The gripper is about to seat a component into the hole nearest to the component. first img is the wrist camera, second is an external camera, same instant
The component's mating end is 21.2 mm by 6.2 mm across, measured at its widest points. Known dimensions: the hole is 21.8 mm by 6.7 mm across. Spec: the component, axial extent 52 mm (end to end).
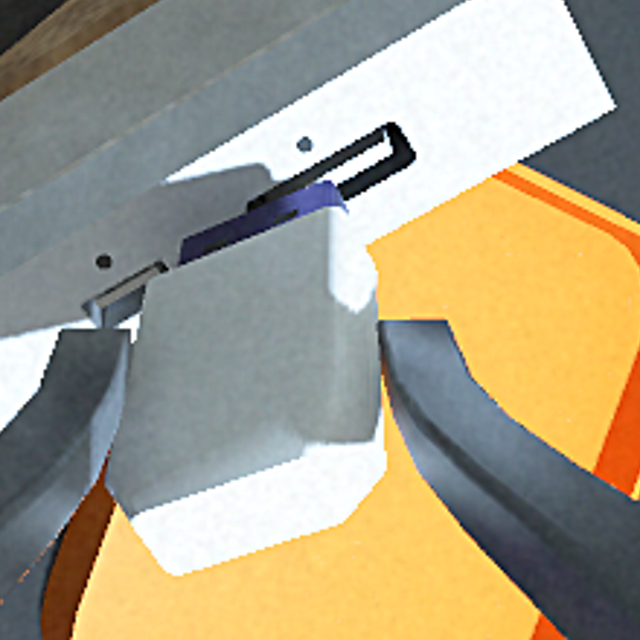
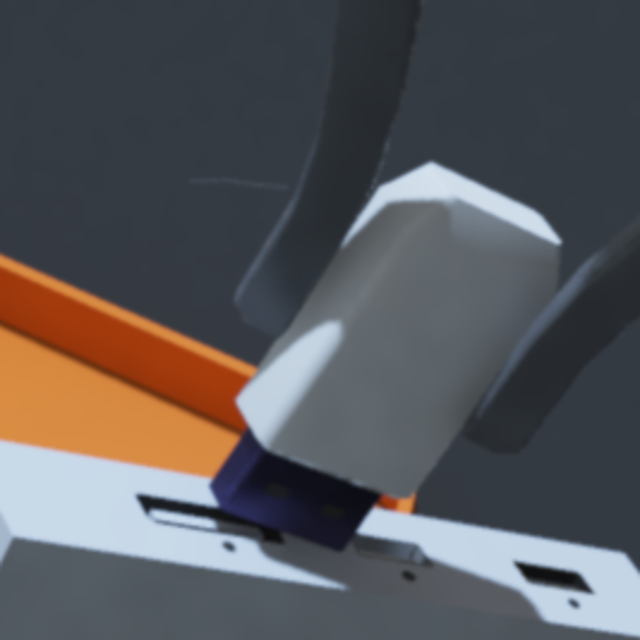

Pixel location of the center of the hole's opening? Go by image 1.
[330, 183]
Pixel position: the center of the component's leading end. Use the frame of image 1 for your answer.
[264, 228]
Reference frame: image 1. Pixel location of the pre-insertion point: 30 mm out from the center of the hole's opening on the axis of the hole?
[359, 305]
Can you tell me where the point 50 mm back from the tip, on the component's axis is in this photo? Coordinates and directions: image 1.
[240, 505]
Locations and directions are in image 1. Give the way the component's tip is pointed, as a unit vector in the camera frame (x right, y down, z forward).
[0.06, -0.57, 0.82]
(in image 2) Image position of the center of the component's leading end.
[275, 519]
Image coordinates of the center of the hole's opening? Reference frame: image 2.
[210, 518]
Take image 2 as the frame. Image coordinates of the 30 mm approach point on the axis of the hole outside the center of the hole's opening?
[312, 332]
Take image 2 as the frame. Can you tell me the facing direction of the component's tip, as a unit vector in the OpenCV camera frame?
[-0.53, 0.75, 0.39]
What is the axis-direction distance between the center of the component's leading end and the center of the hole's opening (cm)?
0.14 cm
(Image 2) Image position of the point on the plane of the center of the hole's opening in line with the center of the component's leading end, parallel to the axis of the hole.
[270, 528]
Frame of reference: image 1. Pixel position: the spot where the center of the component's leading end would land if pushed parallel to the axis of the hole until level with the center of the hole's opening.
[263, 222]
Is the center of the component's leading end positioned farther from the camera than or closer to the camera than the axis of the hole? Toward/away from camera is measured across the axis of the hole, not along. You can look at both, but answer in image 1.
farther
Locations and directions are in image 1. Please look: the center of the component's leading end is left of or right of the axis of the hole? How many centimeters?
left, 0.90 cm
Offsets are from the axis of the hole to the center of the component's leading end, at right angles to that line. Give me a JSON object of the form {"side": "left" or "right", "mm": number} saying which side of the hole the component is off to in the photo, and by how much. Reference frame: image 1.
{"side": "left", "mm": 9.0}
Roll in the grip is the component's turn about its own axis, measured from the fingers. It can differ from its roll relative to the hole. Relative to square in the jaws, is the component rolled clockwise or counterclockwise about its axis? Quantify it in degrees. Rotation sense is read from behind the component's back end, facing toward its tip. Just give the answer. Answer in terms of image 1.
counterclockwise, 26°
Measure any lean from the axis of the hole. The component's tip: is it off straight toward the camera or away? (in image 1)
Toward, by 3°.
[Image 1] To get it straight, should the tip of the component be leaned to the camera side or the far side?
Lean it 3° to the far side.
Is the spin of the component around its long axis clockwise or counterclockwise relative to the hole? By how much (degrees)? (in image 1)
clockwise, 4°
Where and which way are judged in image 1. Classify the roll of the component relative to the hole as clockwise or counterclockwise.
clockwise
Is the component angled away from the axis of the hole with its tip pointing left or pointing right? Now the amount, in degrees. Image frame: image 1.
right, 6°
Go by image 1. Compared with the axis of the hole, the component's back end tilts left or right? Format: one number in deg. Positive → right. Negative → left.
-6
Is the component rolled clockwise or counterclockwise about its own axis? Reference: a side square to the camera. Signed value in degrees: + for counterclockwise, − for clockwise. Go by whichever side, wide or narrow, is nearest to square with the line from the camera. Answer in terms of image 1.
+31
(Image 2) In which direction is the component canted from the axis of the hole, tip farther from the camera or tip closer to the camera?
closer
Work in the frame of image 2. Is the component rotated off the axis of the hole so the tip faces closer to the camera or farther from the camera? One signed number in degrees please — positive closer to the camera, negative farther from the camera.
+5
